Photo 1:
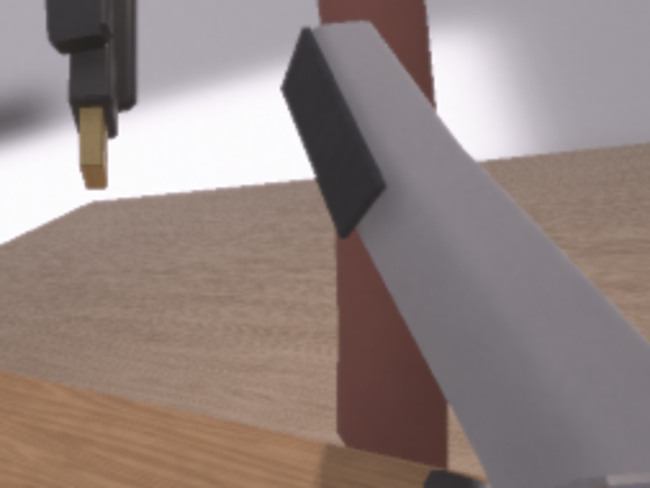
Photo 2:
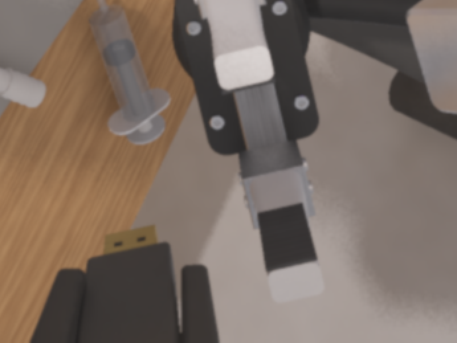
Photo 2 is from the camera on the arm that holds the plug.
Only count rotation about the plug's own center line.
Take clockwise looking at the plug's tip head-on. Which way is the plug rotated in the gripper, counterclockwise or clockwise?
Clockwise
